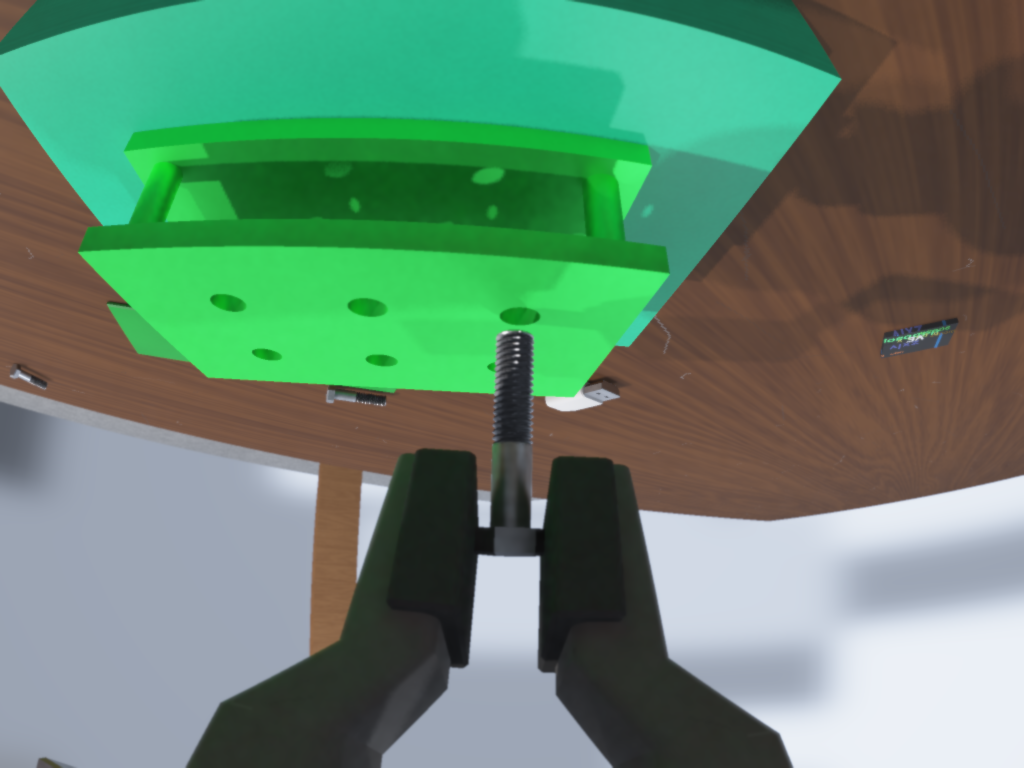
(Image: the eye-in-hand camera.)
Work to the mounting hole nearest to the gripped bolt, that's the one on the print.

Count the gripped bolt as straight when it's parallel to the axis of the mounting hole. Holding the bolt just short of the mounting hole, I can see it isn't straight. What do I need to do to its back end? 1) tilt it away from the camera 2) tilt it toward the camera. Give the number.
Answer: 2
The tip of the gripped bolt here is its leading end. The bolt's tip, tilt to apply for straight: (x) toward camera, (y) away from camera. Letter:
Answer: y
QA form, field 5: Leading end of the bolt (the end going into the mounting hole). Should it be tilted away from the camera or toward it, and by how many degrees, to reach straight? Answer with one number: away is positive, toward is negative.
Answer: 3°
